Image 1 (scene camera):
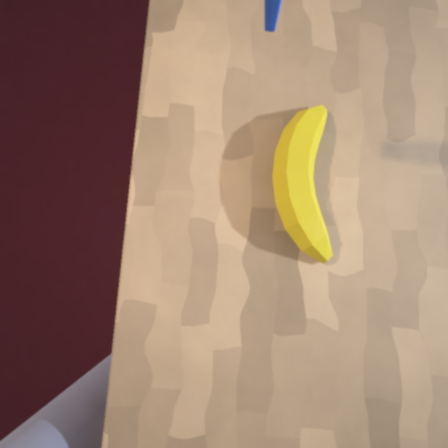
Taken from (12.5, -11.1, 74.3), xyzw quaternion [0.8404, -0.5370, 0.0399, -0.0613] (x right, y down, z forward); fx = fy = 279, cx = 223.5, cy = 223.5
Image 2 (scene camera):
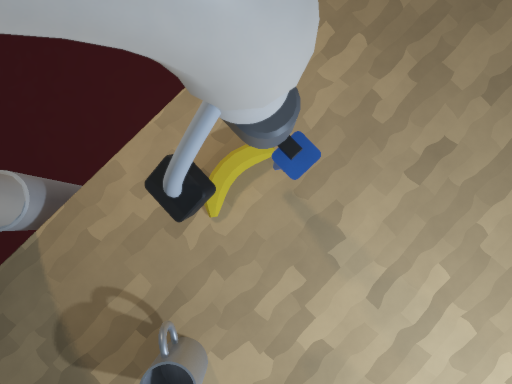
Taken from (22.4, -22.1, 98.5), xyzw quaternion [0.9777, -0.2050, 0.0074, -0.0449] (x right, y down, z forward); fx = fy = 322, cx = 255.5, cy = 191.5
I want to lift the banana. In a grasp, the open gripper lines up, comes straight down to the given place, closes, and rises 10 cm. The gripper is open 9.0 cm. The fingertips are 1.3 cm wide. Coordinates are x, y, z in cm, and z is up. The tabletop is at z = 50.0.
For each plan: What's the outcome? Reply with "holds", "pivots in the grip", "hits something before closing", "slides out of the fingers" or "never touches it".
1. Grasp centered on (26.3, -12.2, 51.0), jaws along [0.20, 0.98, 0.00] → holds
